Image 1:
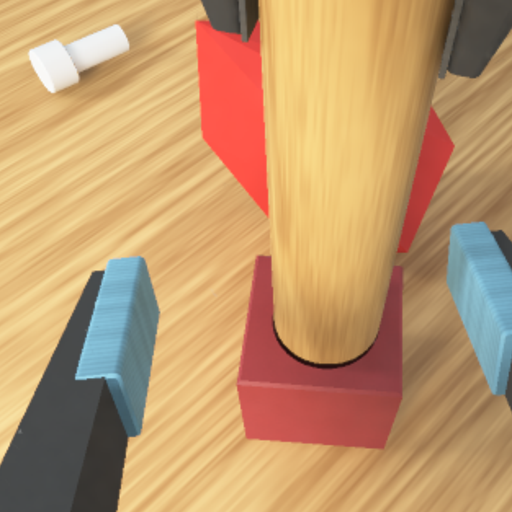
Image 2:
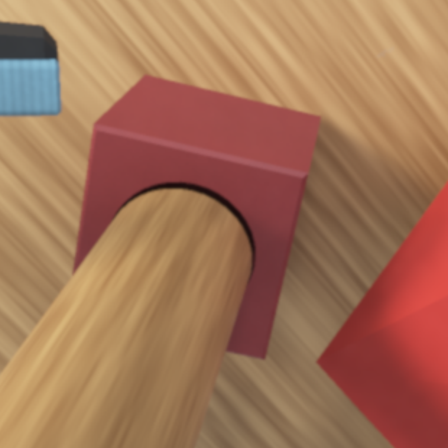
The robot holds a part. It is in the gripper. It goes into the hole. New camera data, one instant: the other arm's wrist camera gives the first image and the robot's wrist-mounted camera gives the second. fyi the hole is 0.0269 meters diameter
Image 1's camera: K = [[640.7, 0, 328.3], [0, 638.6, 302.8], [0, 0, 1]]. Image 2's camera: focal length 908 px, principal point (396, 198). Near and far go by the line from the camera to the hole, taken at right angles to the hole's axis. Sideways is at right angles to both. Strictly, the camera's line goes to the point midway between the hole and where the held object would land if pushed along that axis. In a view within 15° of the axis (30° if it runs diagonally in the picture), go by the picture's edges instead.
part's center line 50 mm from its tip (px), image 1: (339, 185)
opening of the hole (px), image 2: (182, 251)
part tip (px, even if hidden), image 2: (181, 252)
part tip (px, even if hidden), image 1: (326, 320)
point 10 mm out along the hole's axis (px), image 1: (327, 299)
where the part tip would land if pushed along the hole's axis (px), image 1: (326, 321)
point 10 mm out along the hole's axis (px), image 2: (170, 274)

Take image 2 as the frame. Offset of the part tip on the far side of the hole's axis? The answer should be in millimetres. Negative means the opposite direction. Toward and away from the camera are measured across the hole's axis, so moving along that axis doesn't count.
0.2

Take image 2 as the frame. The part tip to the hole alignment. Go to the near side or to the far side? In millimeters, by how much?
near side, 0.2 mm
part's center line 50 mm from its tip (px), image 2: (101, 410)
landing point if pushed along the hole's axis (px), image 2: (181, 251)
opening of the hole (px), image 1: (326, 320)
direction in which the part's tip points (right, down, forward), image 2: [-0.01, -0.36, 0.93]

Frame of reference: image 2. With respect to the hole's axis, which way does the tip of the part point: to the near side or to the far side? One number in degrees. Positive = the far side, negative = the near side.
0

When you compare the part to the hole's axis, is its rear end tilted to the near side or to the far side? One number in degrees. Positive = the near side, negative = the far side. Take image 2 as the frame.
0
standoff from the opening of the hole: 0.2 mm

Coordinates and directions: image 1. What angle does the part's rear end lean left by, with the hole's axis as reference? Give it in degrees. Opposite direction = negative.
0
